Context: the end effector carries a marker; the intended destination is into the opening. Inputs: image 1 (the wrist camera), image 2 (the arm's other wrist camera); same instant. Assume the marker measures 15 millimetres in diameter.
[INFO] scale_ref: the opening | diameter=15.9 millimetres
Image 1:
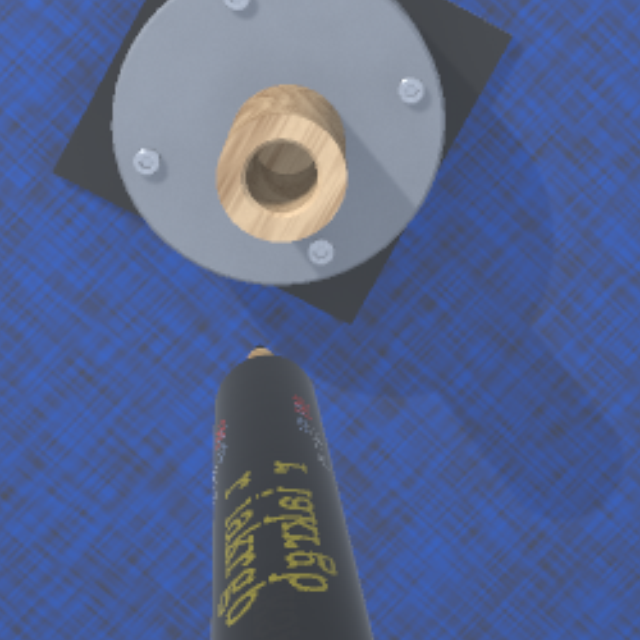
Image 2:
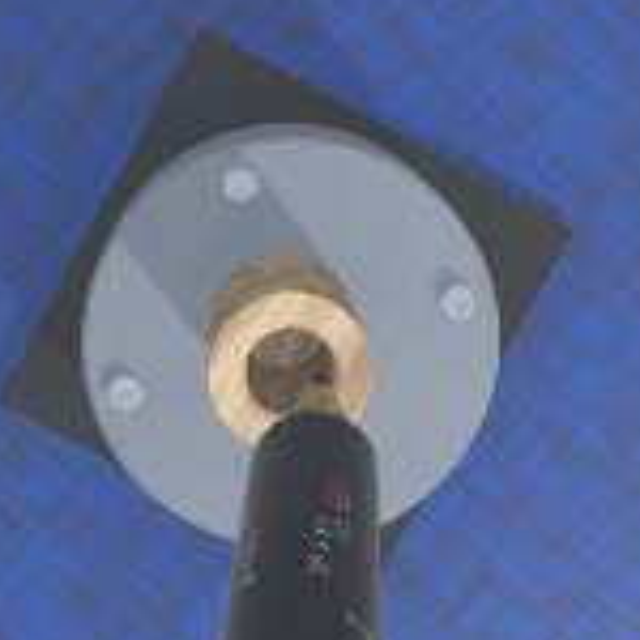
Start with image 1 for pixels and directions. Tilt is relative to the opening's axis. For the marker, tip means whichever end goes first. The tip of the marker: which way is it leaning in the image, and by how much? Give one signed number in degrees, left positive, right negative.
4.6°
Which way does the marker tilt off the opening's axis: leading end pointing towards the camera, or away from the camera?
away
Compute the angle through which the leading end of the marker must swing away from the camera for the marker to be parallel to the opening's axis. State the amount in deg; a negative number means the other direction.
-7.5
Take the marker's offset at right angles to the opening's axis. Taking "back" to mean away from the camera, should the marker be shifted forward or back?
forward
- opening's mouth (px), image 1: (281, 178)
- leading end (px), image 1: (259, 349)
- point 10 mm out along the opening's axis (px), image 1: (279, 192)
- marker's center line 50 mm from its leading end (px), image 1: (272, 471)
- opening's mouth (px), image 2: (290, 373)
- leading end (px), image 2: (321, 378)
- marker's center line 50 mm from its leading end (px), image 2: (305, 577)
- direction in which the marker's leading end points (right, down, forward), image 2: [0.05, -0.20, 0.98]
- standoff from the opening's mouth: 53 mm
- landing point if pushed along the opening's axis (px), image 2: (299, 289)
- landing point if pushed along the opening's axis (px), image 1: (274, 244)
